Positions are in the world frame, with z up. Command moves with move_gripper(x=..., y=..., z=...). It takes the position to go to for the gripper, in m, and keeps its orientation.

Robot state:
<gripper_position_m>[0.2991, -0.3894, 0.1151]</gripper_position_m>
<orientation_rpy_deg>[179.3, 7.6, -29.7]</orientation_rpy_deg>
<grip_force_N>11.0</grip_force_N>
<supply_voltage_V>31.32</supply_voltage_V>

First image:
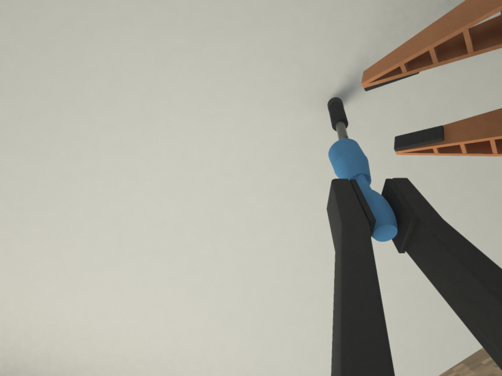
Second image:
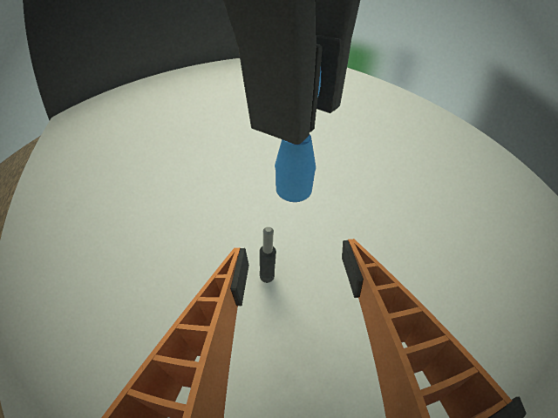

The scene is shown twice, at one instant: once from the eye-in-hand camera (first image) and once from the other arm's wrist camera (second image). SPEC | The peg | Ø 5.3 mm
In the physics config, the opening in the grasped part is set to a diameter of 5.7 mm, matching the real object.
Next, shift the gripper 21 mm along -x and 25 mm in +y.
move_gripper(x=0.2781, y=-0.3644, z=0.1151)
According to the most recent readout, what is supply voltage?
31.32 V
